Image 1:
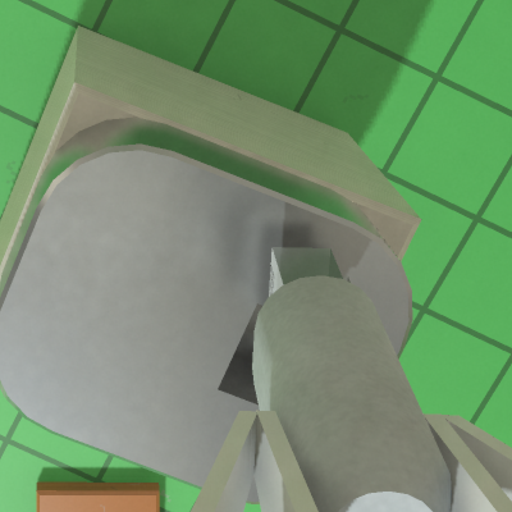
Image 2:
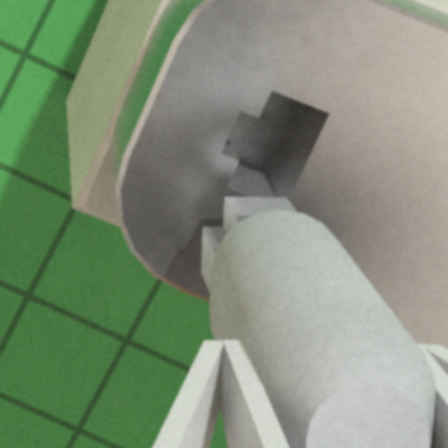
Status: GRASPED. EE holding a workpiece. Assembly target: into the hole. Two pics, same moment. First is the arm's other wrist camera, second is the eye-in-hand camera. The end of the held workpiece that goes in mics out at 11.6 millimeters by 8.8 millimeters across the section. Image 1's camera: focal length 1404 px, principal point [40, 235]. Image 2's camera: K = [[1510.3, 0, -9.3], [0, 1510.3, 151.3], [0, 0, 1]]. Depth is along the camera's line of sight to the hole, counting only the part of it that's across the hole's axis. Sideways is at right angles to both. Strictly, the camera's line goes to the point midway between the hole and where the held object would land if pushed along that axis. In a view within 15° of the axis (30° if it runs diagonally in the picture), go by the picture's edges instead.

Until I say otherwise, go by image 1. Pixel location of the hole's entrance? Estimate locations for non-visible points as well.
[263, 357]
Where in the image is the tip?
[297, 294]
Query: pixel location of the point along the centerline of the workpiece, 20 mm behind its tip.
[321, 368]
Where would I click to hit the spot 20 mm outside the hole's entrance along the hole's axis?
[285, 424]
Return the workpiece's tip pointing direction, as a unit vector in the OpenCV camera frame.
[0.05, -0.34, 0.94]
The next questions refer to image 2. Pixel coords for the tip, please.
[252, 249]
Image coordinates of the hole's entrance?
[277, 150]
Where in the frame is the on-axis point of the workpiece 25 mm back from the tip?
[294, 324]
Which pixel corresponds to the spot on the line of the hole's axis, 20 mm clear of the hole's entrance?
[308, 207]
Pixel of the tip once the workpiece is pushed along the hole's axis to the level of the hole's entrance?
[246, 234]
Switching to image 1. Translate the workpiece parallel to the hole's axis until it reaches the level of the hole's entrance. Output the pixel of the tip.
[291, 281]
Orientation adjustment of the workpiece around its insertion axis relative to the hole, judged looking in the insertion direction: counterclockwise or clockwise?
clockwise
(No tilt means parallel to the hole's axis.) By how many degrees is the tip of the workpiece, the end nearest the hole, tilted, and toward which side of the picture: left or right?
2.2° to the right
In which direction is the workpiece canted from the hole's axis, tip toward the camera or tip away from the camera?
Toward
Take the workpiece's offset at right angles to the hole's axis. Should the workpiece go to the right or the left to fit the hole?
It should go to the left.
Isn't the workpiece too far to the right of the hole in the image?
Yes
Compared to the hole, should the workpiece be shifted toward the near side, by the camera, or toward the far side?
Toward the far side, 7.8 mm.
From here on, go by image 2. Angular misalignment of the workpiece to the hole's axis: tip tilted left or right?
Left
